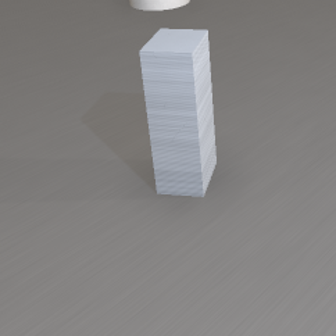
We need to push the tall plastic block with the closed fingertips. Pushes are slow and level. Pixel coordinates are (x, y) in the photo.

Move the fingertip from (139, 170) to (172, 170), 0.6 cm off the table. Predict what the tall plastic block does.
It slides along with almost no turn.
